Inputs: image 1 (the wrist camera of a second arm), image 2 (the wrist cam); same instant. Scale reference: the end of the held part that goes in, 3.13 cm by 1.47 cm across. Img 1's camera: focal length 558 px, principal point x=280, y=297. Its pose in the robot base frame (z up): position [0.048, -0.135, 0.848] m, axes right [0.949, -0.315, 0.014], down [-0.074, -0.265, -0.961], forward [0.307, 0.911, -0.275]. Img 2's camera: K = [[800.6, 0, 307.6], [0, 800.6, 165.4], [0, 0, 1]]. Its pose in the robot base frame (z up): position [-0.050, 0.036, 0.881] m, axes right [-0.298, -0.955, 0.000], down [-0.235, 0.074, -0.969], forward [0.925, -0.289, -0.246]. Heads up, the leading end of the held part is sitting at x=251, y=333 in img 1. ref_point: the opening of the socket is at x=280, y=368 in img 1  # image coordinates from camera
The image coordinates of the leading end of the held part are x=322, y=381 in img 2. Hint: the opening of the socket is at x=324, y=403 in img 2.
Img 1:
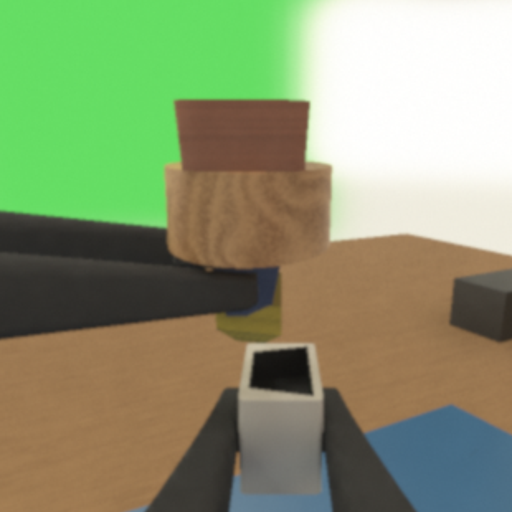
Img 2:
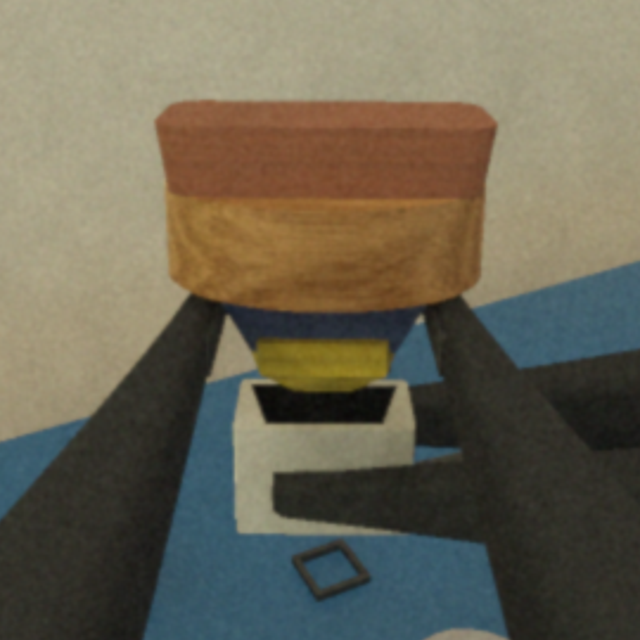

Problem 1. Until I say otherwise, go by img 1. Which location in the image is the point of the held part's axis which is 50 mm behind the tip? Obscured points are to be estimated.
x=249, y=121
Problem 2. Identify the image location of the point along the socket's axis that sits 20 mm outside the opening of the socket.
x=280, y=291
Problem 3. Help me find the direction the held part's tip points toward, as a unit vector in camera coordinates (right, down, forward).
[-0.01, 0.96, 0.28]
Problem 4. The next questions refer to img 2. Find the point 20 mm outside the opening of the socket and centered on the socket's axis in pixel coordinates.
x=324, y=314
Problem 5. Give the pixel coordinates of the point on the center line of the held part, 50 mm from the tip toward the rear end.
x=325, y=130
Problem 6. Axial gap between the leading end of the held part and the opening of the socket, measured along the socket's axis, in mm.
9 mm
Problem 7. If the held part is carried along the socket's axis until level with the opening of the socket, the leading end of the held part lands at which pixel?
x=322, y=423
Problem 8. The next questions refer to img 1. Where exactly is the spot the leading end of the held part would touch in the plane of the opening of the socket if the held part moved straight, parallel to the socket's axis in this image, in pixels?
x=252, y=368
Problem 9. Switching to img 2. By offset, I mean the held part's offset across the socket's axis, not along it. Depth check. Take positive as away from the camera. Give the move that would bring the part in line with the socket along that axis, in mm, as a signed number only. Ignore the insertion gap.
+7
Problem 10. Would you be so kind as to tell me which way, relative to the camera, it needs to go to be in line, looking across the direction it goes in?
Away from the camera
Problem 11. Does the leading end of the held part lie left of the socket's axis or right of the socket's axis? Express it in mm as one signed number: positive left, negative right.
0
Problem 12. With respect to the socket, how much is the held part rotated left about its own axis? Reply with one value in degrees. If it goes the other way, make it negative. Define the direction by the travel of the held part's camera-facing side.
0
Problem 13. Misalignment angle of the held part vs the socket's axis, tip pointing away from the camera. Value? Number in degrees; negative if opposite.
0
